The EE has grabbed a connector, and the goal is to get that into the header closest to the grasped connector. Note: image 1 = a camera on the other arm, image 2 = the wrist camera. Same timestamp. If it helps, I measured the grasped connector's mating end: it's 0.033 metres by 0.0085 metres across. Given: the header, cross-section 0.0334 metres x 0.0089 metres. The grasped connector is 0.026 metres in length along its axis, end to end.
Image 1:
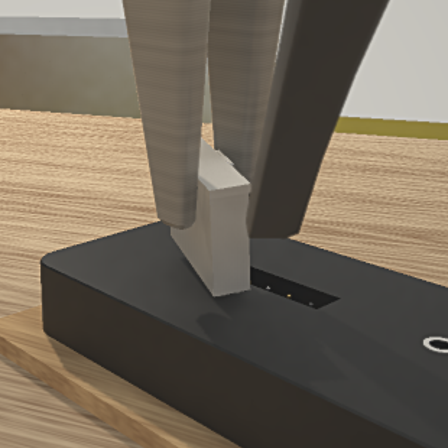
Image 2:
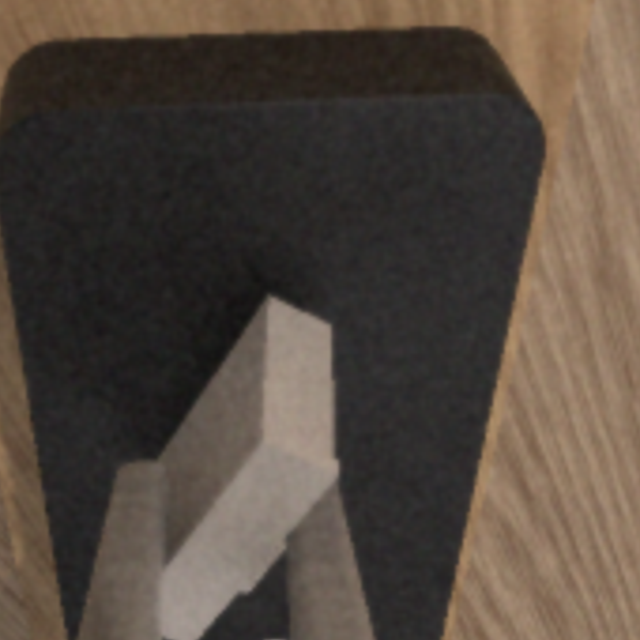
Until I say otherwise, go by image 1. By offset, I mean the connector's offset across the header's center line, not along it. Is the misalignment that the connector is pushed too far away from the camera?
Yes

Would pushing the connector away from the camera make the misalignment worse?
Yes

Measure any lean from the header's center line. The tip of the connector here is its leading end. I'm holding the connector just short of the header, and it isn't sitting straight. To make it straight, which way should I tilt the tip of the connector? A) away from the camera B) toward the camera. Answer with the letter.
B

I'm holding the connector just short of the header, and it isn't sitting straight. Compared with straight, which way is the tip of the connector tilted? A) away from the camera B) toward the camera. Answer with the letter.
A

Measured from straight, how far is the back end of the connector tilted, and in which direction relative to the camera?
7°, toward the camera

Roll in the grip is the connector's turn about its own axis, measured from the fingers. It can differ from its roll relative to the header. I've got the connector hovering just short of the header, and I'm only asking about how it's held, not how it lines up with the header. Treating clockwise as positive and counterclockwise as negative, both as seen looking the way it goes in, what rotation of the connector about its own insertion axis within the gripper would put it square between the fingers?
-28°

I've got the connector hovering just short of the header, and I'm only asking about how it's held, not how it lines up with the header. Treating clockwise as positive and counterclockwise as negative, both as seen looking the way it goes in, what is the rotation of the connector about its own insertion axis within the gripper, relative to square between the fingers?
28°

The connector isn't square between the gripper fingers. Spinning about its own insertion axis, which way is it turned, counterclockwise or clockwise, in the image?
clockwise

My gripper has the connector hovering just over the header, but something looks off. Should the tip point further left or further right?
Further left.

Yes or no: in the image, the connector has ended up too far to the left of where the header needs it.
Yes

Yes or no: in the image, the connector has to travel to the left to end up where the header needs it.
No

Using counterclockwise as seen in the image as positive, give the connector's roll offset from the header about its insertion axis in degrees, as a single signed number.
-28
